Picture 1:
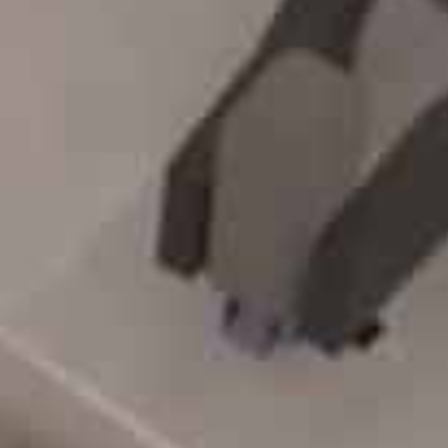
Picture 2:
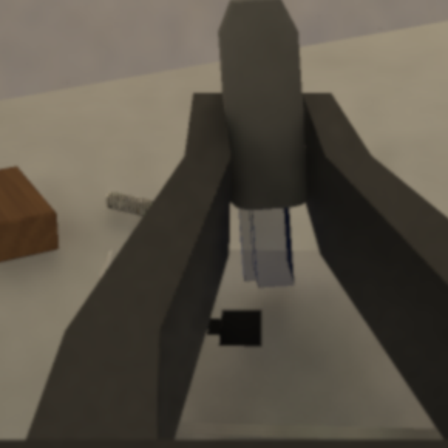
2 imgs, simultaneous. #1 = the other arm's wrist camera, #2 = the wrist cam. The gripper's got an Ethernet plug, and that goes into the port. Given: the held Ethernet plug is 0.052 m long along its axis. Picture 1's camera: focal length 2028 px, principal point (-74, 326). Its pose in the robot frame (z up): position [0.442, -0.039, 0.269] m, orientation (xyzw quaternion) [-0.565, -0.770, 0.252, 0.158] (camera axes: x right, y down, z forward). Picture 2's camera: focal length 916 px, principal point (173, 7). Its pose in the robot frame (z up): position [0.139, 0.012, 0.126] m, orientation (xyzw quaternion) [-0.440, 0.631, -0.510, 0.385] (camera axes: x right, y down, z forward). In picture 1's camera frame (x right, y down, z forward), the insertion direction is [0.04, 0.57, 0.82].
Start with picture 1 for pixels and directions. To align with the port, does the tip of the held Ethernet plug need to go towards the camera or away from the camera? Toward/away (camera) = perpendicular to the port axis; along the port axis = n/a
away

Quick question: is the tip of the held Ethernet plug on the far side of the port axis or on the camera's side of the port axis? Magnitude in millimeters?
camera's side, 6 mm

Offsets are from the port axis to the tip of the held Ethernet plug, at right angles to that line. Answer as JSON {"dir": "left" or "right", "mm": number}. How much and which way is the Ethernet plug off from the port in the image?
{"dir": "left", "mm": 10}

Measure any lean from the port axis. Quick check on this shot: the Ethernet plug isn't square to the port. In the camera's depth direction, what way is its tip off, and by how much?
Away from the camera, 6°

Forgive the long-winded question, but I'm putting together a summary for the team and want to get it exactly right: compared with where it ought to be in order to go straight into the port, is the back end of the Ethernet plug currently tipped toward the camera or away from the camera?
Toward
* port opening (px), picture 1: (340, 316)
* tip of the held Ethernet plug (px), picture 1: (265, 317)
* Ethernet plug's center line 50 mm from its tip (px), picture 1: (300, 101)
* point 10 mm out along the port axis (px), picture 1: (350, 273)
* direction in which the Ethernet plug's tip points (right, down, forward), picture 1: [0.07, 0.48, 0.87]
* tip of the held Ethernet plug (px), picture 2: (273, 275)
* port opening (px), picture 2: (240, 327)
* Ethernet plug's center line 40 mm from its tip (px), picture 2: (259, 63)
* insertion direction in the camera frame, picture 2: [0.04, 0.98, 0.18]
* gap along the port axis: 5 mm
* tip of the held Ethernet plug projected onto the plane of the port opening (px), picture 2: (273, 300)
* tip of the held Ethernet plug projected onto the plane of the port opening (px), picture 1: (262, 339)

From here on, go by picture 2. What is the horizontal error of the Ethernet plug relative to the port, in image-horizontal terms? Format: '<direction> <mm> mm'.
right 6 mm

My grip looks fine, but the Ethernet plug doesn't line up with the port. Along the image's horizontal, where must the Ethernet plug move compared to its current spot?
To the left of it.

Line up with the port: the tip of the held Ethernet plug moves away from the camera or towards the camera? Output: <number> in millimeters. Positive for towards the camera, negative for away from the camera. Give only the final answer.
10

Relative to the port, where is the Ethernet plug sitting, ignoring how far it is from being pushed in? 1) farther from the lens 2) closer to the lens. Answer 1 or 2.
1
